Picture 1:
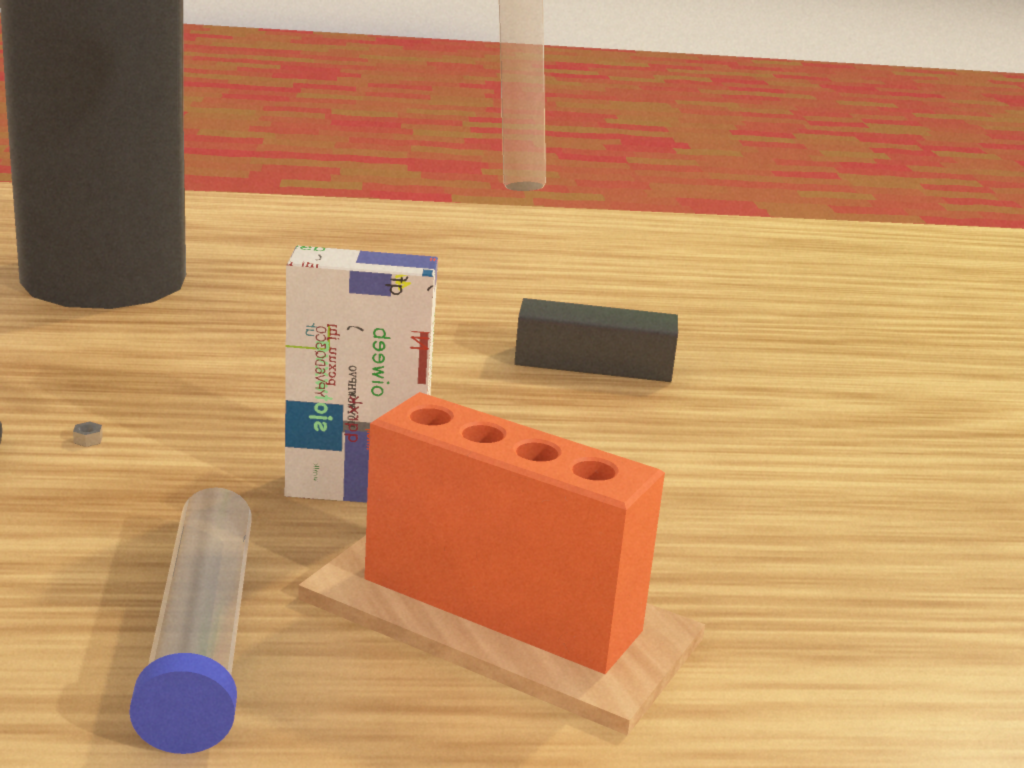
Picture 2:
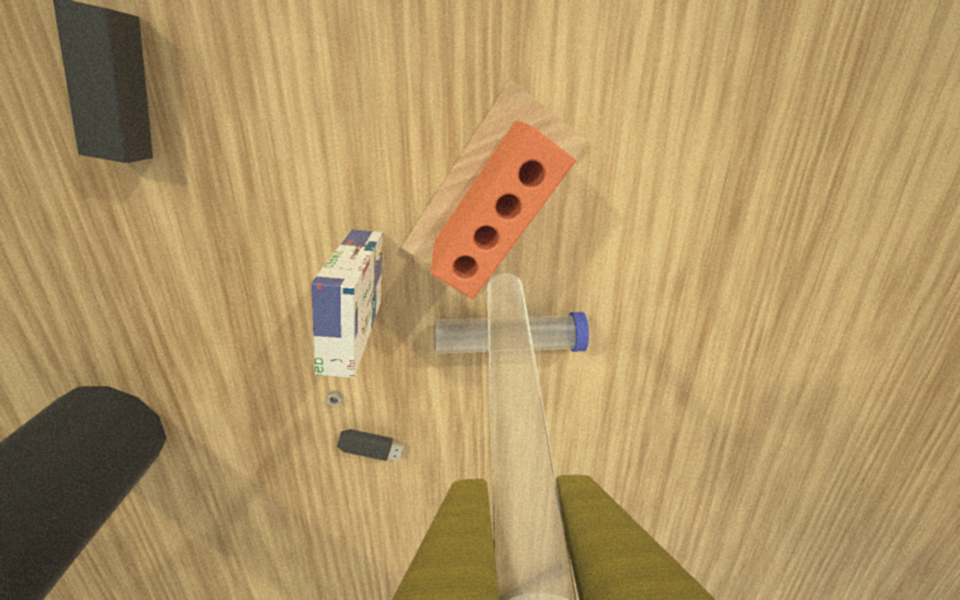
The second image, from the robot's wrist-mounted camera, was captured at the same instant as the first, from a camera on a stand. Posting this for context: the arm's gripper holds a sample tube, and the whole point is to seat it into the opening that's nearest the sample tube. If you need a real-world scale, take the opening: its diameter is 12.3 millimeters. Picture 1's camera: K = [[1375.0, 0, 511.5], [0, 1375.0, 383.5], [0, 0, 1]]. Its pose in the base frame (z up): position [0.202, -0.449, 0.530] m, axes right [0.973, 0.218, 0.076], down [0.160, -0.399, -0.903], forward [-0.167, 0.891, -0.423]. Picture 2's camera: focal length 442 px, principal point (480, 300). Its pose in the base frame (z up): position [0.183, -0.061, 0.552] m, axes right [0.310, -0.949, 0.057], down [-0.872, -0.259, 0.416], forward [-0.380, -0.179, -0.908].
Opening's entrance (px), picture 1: (483, 432)
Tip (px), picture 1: (524, 186)
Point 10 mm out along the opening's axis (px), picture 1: (485, 401)
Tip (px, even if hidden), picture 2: (504, 287)
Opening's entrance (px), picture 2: (486, 238)
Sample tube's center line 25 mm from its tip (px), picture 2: (509, 330)
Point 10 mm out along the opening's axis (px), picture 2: (487, 244)
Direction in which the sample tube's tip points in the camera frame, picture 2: [0.00, -0.50, 0.87]
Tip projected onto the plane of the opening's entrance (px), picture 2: (487, 225)
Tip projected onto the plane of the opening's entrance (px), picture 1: (504, 433)
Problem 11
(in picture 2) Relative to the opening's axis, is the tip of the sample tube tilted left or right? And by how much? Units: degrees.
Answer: 4.6° right
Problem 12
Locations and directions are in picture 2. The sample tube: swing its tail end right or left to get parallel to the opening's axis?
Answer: Right
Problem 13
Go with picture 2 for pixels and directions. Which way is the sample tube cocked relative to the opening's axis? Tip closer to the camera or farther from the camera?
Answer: Closer
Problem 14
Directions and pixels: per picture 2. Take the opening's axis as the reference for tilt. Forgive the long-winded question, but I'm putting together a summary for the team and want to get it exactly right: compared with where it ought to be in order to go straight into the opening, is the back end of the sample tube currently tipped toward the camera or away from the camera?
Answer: Away
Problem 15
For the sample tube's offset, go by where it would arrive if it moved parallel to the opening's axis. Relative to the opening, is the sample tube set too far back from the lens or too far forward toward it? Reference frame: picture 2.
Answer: Too far forward toward the lens, 5.9 mm.
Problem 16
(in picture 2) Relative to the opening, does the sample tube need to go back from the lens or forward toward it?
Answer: Back from the lens, 5.9 mm.
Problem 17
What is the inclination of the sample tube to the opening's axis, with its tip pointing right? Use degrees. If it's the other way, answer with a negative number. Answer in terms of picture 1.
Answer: 5.8
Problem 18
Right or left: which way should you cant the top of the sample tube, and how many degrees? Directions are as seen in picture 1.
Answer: Right, 5.8 degrees
